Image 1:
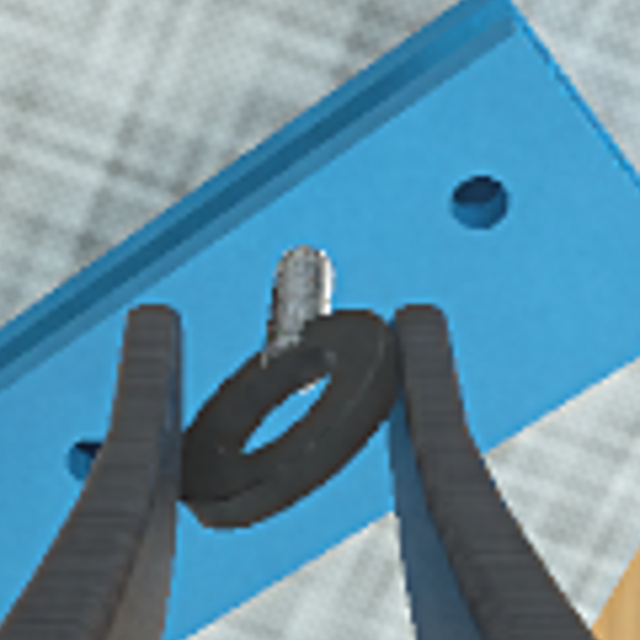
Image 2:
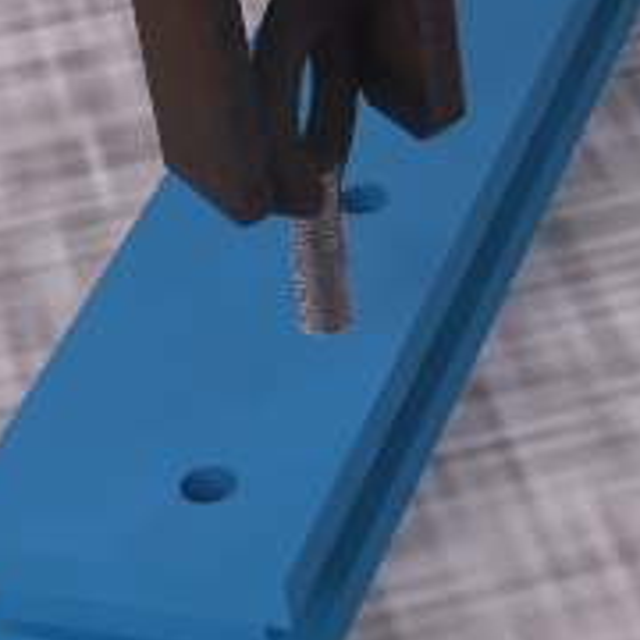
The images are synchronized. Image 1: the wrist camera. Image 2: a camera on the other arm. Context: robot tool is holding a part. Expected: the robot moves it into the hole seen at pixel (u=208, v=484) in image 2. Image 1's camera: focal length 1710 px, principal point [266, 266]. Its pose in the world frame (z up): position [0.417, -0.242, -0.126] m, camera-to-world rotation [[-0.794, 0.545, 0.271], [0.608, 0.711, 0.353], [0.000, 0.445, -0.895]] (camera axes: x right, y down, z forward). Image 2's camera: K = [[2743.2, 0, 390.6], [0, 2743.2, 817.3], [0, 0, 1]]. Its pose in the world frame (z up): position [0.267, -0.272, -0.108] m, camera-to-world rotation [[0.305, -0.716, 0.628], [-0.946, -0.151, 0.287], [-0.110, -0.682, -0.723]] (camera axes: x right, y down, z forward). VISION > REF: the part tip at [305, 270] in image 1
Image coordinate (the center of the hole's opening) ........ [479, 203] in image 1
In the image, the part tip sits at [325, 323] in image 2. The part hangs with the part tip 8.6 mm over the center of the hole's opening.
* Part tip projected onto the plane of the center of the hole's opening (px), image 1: [303, 227]
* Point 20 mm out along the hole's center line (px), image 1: [507, 307]
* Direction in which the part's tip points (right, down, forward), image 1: [0.08, -0.47, 0.88]
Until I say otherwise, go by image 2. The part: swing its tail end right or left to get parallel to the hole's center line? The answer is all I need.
Left
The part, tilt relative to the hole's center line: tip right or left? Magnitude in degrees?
Left, 3.4°
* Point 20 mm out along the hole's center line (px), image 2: [171, 304]
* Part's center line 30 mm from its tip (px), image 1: [278, 472]
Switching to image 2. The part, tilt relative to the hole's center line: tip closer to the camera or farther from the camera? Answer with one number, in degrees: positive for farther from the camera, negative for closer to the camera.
-3.9
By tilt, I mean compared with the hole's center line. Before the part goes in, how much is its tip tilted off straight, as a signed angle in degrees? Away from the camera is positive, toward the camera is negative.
-3.9°
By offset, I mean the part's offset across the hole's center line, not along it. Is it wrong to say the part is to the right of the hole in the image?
No
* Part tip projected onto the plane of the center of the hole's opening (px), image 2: [337, 398]
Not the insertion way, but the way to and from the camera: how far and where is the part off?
9 mm too far from the camera
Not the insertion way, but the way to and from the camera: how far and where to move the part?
9 mm closer to the camera
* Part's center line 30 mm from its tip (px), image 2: [298, 14]
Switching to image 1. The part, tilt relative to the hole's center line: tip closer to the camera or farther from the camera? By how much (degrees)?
Closer, 1.1°
